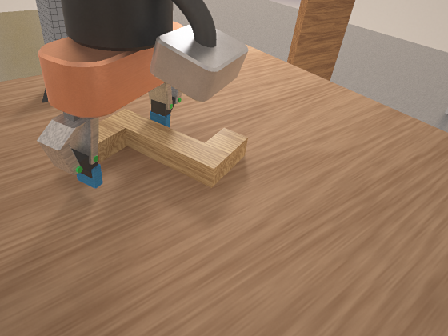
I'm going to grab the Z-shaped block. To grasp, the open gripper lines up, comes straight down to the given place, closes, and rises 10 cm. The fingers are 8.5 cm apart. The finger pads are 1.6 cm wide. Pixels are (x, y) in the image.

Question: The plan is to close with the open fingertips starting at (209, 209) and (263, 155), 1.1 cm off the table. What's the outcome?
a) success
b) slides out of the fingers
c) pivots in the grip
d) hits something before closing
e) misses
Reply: e
